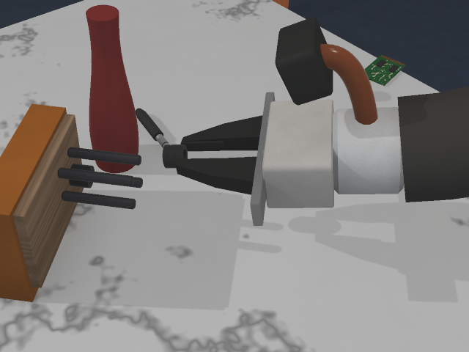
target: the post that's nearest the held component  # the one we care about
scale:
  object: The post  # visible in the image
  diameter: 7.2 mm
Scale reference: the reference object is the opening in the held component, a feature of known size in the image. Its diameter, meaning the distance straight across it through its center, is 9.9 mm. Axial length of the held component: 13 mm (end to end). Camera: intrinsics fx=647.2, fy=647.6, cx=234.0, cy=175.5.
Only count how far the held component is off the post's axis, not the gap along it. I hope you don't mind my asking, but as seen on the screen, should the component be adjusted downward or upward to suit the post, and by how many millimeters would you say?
Downward, 4.6 mm

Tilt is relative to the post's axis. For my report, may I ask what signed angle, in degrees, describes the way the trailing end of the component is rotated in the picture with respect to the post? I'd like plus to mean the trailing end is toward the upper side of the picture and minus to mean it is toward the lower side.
+8°

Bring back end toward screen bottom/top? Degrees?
Toward screen bottom, 8°

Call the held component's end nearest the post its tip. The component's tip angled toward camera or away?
away

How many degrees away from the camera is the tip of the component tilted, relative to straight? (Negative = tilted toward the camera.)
7°
